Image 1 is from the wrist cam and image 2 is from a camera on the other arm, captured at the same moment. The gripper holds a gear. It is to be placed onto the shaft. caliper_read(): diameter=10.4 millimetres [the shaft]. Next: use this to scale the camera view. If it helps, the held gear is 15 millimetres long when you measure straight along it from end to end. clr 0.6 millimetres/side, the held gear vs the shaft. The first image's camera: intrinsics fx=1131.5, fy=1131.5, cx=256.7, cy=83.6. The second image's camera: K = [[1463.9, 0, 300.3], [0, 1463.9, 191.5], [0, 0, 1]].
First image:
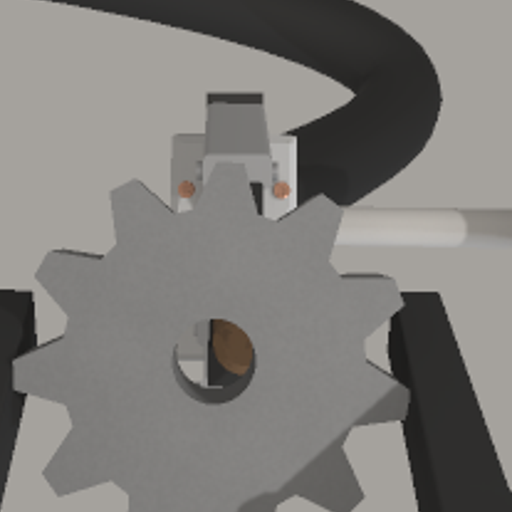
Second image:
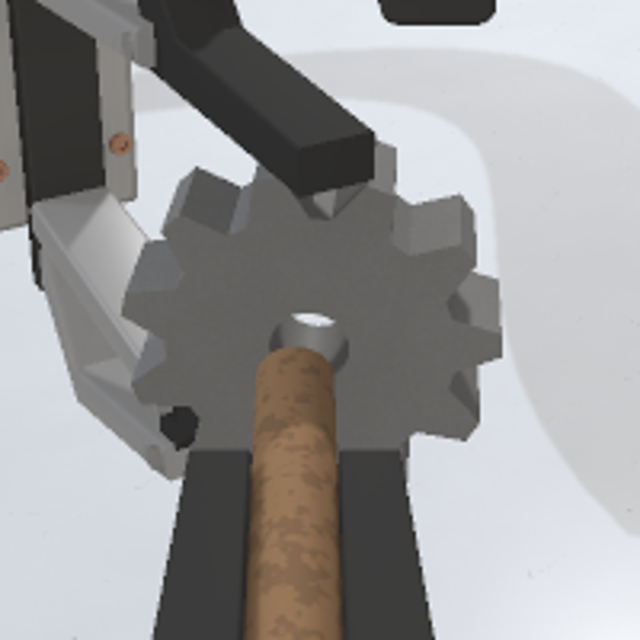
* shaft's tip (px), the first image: x=244, y=345
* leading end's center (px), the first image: x=214, y=349
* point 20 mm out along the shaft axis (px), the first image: x=247, y=372
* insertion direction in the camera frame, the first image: [-0.03, 0.03, 1.00]
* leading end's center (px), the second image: x=309, y=348
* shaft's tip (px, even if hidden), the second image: x=295, y=371
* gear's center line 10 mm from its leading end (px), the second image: x=314, y=311
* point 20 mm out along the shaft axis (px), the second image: x=295, y=295
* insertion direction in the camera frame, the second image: [0.00, 0.45, -0.89]
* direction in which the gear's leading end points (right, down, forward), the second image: [-0.09, 0.45, -0.89]
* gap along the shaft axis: 13 mm
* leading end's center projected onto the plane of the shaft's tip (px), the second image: x=309, y=402
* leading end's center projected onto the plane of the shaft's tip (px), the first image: x=215, y=333
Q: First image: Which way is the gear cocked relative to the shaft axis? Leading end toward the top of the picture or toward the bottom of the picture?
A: down
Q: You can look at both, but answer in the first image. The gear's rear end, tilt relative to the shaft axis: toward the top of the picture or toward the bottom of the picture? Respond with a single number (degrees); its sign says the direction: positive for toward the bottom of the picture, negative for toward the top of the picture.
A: -5
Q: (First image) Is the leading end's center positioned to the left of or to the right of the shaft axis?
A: left
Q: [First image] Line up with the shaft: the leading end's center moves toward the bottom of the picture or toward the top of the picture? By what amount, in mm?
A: 2 mm down
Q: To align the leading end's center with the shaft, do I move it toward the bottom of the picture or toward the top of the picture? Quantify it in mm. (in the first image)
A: 2 mm down
